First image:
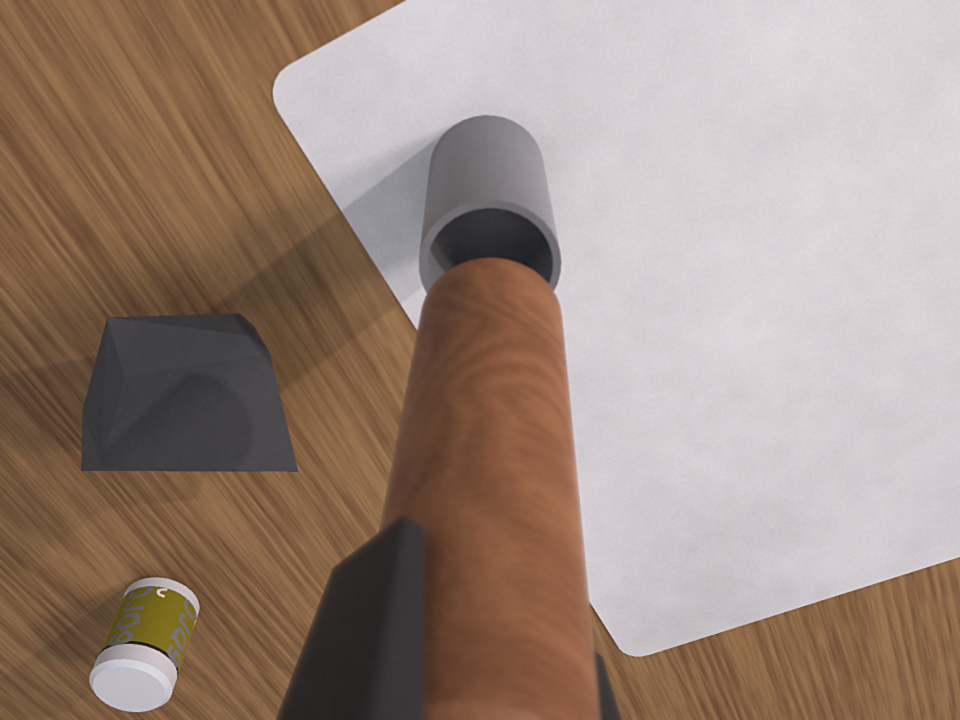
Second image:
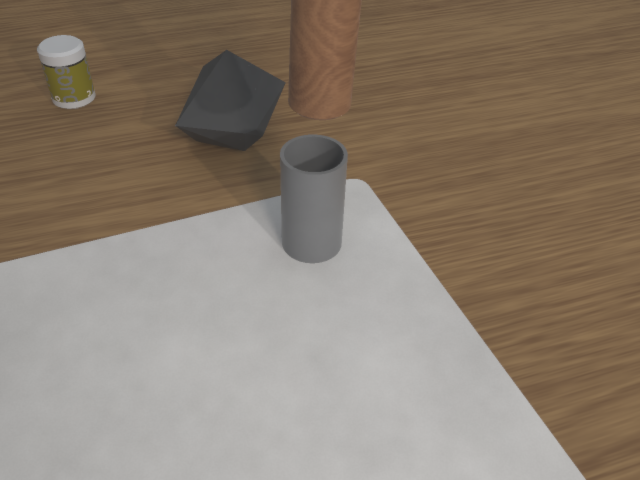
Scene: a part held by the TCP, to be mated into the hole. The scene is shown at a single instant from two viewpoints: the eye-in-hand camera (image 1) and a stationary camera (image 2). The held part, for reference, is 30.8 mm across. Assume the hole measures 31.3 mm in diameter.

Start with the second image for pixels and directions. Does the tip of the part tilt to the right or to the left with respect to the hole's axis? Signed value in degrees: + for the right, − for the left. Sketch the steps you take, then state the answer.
Tip at [319, 106]
50 mm back along its center line: [326, 5]
If it were straight, that would be at [322, 6]
The difference has a component of 3.8 px to the right
At about 2.28 px/mm, that's 3.8 / 2.28 = 1.7 mm
Its back end leans asin(1.7 / 50) = 2° that way, so its tip points to the left
Answer: -2
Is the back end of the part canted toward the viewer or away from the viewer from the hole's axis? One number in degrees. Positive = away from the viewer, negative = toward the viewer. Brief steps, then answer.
Tip at [319, 106]
50 mm back along its center line: [326, 5]
If it were straight, that would be at [322, 6]
The difference has a component of 1.9 px away from the viewer
At about 0.97 px/mm, that's 1.9 / 0.97 = 2.0 mm
Its back end leans asin(2.0 / 50) = 2° that way, so its tip points toward the viewer
Answer: 2
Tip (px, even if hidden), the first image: [491, 318]
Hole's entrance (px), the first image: [490, 266]
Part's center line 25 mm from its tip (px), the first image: [488, 379]
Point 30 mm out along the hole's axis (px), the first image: [492, 329]
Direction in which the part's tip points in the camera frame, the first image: [0.04, -0.52, 0.85]
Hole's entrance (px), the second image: [313, 153]
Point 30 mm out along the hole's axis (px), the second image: [315, 103]
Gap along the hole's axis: 28.8 mm
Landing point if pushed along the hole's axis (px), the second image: [318, 153]
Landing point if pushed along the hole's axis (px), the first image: [489, 258]
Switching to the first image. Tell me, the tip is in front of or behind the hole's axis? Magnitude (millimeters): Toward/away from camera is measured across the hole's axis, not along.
In front, 2.2 mm
